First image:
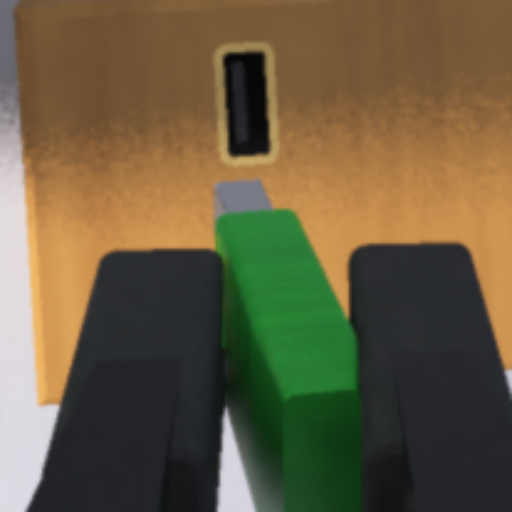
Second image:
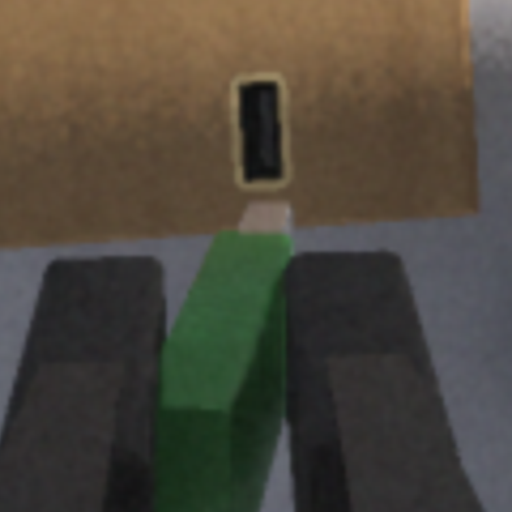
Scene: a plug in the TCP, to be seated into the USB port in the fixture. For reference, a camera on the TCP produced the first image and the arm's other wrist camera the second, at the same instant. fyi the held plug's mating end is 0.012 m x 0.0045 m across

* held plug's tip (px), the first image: (237, 243)
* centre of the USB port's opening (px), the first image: (246, 103)
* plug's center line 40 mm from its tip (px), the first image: (312, 442)
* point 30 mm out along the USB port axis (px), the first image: (241, 187)
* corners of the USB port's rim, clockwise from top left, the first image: (222, 52), (265, 50), (271, 154), (228, 157)
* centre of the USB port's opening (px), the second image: (260, 131)
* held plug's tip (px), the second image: (270, 262)
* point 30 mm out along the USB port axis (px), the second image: (267, 213)
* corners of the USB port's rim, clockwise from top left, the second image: (237, 82), (278, 80), (283, 180), (243, 182)
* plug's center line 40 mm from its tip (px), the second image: (202, 456)
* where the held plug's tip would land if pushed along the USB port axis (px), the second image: (260, 129)
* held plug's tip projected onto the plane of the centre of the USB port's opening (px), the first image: (247, 106)

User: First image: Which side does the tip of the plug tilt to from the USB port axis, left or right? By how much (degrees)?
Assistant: left, 9 degrees

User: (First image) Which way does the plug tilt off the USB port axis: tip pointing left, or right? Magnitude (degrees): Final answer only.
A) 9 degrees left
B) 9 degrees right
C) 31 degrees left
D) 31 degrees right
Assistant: A
